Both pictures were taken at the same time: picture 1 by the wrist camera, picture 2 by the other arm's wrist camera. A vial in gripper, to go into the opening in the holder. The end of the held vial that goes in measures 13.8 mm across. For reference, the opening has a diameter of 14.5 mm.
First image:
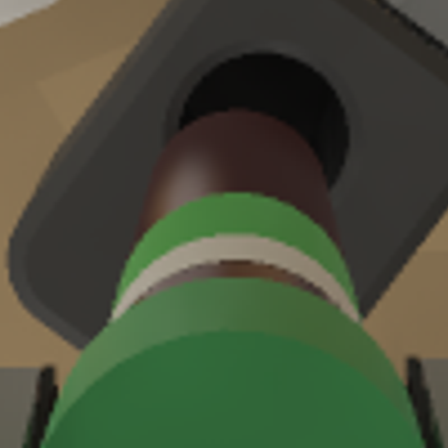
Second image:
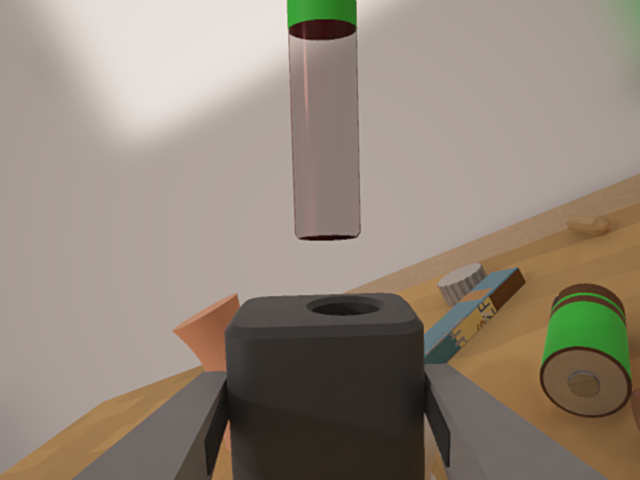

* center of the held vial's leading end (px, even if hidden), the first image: (237,198)
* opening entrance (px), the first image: (263,139)
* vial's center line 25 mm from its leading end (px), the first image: (236,258)
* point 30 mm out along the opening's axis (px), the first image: (269,199)
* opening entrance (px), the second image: (345,305)
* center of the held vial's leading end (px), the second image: (327,237)
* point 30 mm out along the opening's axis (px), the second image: (341,161)
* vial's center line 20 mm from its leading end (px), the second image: (325,140)
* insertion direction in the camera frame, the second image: [0.03, 0.99, 0.13]
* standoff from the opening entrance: 14.4 mm
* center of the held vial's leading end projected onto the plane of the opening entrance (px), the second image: (329,305)
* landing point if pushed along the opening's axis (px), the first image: (237,169)
